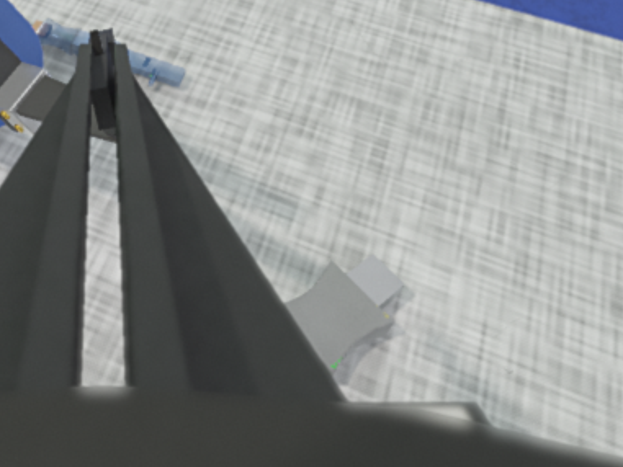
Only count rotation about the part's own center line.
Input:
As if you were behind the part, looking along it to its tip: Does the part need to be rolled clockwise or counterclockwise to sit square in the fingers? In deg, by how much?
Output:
12.4° clockwise

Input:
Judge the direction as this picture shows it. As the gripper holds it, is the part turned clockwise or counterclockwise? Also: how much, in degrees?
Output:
12.4° counterclockwise

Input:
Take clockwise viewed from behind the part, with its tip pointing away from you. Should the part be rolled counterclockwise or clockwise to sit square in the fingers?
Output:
Clockwise

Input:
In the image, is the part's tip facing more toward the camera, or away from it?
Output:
Away

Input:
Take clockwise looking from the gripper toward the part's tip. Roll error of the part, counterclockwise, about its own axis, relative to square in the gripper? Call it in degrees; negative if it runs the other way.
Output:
12.4
